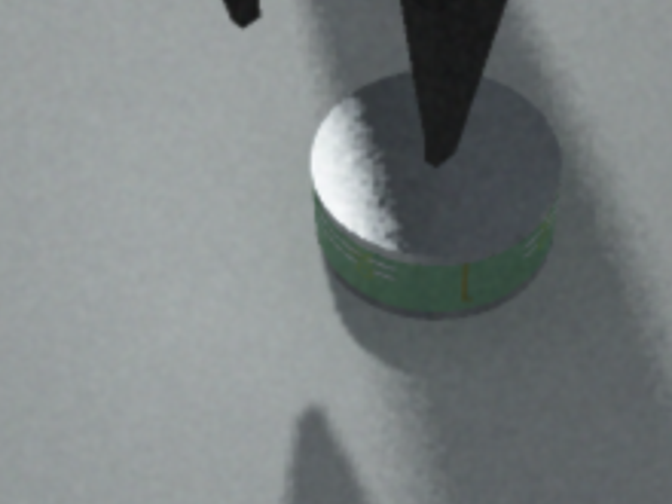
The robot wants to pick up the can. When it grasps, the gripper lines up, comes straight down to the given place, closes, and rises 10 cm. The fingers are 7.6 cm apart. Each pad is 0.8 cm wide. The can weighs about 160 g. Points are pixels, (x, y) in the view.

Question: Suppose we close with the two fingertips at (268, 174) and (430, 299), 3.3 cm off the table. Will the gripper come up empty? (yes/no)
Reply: yes
